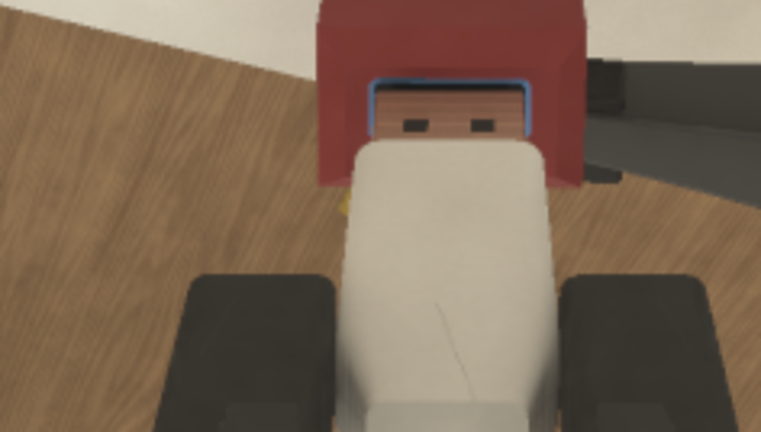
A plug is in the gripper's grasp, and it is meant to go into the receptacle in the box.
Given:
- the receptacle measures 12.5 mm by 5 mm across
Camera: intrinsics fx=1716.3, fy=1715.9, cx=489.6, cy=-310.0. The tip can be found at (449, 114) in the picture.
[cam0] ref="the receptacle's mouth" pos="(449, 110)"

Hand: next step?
It's lined up and straight, so push it straight in.
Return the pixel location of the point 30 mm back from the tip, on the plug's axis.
(447, 346)
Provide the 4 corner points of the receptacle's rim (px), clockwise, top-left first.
(373, 82), (525, 83), (524, 137), (374, 136)
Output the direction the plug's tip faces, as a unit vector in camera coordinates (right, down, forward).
[-0.02, -0.26, 0.96]
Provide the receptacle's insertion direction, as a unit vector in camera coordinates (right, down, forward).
[-0.02, -0.26, 0.96]
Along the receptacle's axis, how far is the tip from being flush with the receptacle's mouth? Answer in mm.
0.8 mm
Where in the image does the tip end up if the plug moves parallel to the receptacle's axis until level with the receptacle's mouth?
(449, 110)
